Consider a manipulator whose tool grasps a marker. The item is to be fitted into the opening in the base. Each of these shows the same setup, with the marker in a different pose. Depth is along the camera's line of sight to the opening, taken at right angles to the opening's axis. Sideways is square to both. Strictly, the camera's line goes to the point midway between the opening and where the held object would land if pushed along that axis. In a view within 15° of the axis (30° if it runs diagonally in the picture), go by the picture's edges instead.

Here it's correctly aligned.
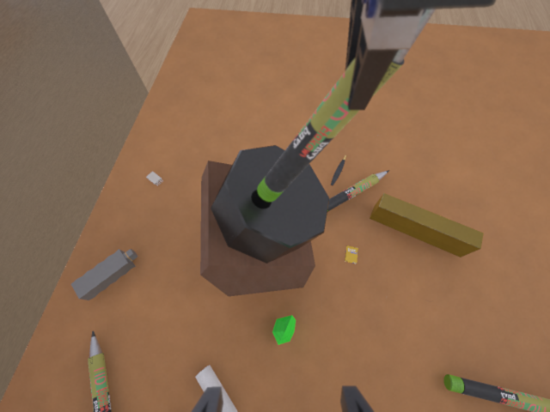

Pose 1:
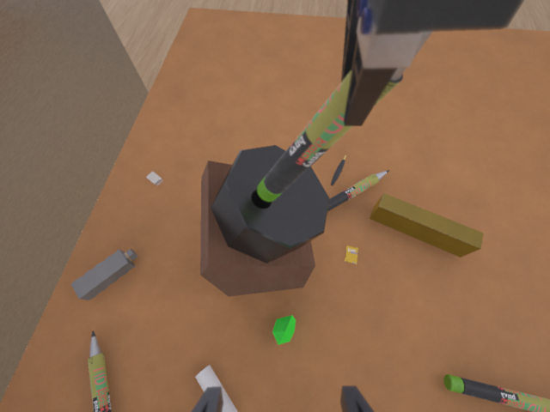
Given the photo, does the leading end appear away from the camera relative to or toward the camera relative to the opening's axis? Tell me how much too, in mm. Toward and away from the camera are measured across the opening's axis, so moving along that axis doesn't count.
0 mm
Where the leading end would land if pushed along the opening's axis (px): (261, 198)
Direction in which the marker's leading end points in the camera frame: [-0.39, 0.35, 0.85]

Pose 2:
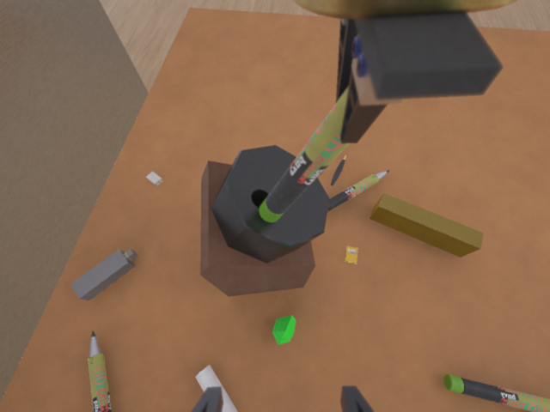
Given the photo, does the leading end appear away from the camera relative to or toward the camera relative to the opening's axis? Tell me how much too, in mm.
6 mm toward
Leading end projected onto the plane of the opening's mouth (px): (267, 214)
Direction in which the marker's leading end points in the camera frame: [-0.38, 0.45, 0.81]

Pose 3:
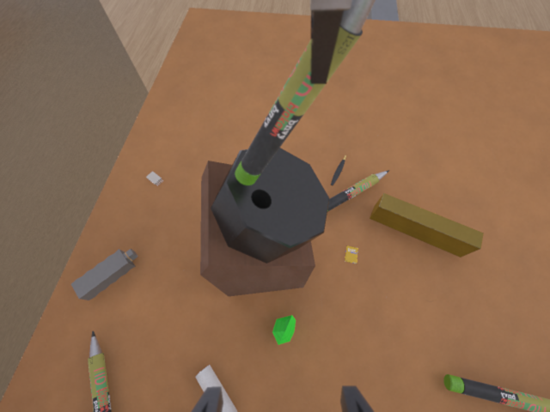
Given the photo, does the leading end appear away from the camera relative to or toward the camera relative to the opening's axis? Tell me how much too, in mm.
2 mm away
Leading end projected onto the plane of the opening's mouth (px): (241, 181)
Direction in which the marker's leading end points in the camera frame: [-0.43, 0.44, 0.79]

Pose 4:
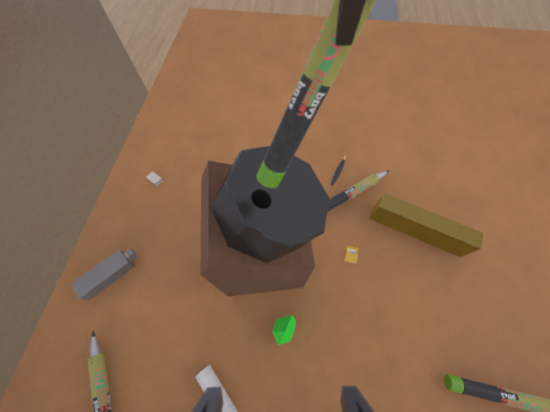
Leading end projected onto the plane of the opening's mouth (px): (255, 196)
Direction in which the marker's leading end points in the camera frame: [-0.37, 0.67, 0.64]

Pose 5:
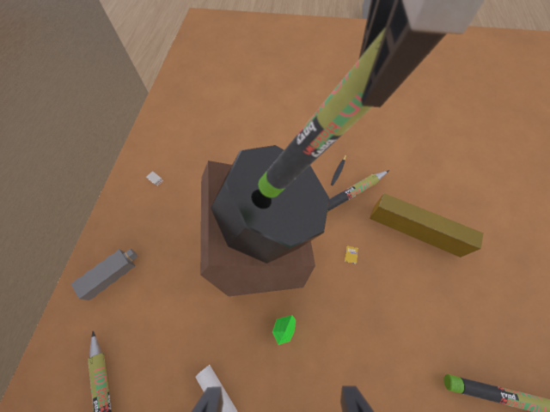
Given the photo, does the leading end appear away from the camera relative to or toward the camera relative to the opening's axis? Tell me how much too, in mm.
5 mm toward
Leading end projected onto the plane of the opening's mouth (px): (256, 201)
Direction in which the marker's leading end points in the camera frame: [-0.42, 0.37, 0.83]

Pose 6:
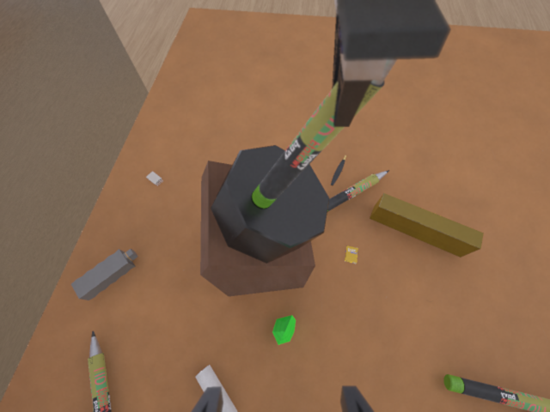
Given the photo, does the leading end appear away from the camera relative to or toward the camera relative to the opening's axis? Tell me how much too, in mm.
0 mm
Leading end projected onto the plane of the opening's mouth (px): (261, 199)
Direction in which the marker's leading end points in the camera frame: [-0.43, 0.44, 0.79]

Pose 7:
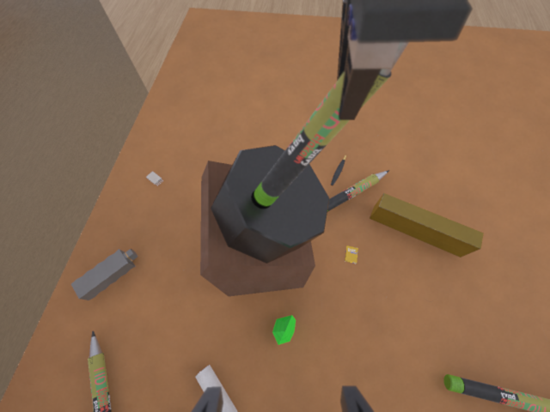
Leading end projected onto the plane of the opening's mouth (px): (261, 199)
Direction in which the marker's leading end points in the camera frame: [-0.43, 0.45, 0.79]
